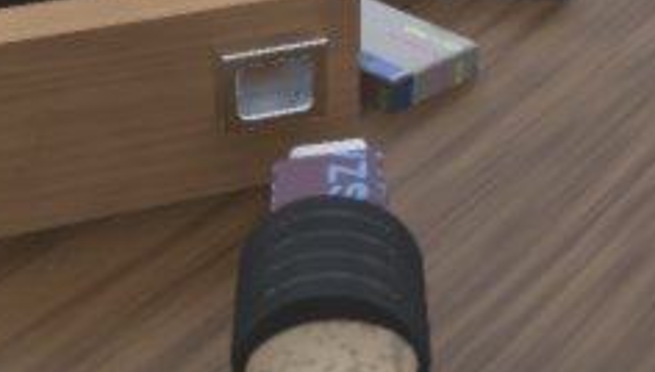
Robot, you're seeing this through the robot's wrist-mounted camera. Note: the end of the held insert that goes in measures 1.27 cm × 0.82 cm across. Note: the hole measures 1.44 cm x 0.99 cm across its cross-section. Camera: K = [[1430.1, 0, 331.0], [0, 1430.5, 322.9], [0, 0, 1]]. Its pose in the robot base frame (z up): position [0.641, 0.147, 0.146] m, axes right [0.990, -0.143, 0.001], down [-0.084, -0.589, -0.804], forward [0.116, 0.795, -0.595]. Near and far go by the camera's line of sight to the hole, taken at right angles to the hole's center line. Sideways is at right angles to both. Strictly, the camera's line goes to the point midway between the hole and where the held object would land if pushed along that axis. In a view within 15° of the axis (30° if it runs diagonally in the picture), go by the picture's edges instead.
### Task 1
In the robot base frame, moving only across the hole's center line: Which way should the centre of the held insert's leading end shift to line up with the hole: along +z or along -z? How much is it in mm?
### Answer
1.8 mm -z
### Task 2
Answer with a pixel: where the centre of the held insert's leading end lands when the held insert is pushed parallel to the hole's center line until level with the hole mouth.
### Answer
[265, 81]
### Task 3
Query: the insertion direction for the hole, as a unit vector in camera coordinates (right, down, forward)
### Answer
[-0.37, -0.55, 0.75]
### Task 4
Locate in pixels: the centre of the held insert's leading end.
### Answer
[331, 163]
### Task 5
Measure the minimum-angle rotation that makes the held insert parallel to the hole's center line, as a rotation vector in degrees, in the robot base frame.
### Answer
[0, 0, 22]
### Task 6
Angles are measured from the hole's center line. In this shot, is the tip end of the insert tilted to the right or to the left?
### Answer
It's tilted to the right.
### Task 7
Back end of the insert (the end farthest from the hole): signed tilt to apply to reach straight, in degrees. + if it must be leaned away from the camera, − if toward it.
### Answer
13°
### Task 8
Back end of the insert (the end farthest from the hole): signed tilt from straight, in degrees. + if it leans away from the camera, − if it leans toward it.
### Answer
-13°
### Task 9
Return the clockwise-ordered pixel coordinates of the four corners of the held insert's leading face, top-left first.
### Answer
[291, 147], [364, 138], [370, 179], [298, 188]
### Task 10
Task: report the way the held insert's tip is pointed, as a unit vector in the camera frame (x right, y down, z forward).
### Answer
[0.00, -0.59, 0.81]
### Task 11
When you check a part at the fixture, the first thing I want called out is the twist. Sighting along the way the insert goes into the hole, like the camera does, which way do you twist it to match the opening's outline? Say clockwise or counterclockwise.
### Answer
clockwise
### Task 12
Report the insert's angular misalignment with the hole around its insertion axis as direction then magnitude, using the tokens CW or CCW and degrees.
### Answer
CCW 8
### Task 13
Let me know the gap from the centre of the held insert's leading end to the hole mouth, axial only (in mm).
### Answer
31.6
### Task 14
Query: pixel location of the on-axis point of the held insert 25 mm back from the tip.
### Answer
[331, 247]
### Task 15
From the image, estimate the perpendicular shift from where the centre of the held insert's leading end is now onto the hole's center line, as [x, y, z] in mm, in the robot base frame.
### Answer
[2.0, 0.5, -1.8]
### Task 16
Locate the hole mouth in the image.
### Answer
[276, 88]
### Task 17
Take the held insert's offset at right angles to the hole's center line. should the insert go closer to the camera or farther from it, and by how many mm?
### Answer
farther from the camera, 2.6 mm
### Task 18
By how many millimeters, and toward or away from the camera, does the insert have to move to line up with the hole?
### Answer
2.6 mm away from the camera.
